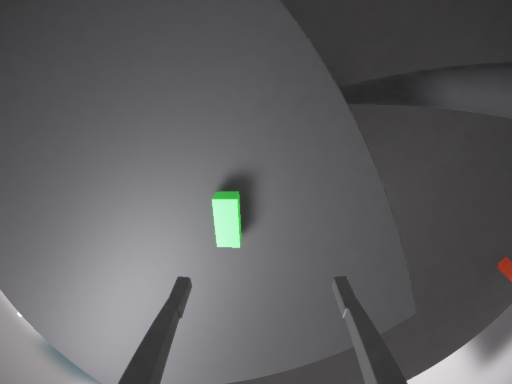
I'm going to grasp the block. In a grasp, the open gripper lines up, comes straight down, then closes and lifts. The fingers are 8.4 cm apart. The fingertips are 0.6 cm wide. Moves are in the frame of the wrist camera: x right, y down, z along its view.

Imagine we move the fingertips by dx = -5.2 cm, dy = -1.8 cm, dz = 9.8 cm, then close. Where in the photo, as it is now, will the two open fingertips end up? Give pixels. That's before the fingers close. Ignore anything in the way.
(168, 226) and (249, 227)

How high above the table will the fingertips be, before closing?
1.0 cm

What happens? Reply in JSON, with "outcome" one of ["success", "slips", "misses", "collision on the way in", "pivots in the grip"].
{"outcome": "success"}
